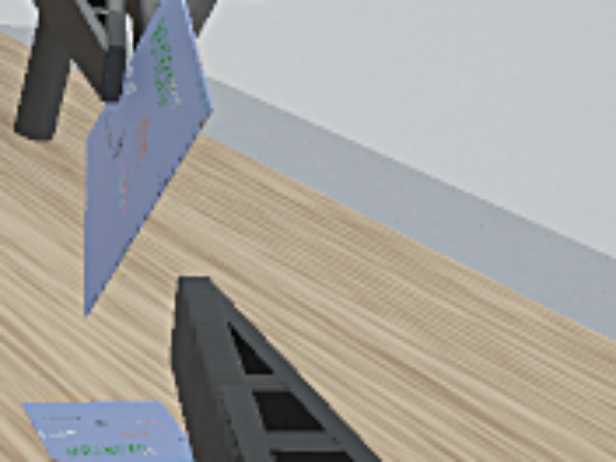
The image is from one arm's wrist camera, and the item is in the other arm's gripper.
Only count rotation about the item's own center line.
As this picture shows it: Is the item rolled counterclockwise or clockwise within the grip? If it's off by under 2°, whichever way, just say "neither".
clockwise
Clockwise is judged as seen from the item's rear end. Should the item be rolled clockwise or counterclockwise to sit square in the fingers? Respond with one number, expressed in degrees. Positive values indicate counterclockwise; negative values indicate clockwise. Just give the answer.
-18.8
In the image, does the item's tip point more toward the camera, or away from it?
toward
